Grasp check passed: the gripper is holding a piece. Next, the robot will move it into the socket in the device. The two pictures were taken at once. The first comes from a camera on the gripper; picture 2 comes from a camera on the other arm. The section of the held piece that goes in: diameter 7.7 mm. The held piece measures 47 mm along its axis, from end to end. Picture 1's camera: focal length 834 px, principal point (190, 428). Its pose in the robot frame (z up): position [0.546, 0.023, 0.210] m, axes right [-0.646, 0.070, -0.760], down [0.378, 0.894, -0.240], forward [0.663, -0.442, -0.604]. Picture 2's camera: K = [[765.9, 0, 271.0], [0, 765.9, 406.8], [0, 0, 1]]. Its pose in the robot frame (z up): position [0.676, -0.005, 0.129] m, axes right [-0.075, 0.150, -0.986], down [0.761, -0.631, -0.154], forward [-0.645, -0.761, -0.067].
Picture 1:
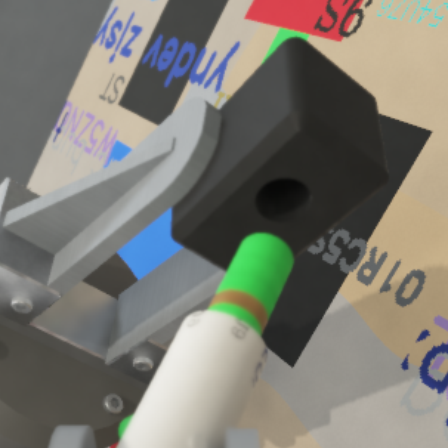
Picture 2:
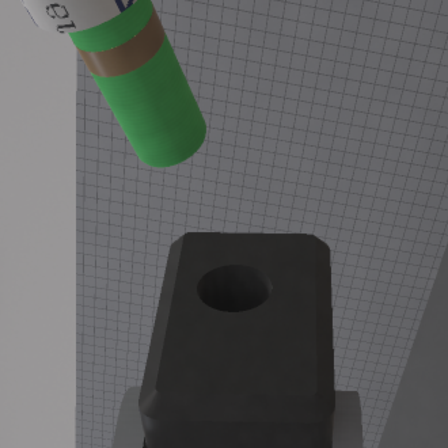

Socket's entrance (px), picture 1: (283, 200)
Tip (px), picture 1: (267, 254)
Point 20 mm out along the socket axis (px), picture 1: (288, 296)
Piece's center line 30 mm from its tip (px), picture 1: (185, 422)
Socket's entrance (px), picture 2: (234, 287)
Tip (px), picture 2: (172, 140)
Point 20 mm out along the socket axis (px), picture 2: (226, 124)
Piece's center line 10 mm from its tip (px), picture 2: (130, 57)
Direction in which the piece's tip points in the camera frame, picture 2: [0.28, 0.47, 0.84]
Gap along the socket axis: 17.1 mm
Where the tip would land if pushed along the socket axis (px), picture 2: (186, 275)
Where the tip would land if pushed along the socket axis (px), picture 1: (264, 172)
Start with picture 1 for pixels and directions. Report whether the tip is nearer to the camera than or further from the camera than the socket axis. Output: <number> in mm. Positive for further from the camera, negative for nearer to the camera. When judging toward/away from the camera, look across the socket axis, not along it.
-5.6
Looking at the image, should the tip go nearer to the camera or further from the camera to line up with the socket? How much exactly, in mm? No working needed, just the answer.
Further, 5.6 mm
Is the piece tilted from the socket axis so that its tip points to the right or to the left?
Right
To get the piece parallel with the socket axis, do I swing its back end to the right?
Yes
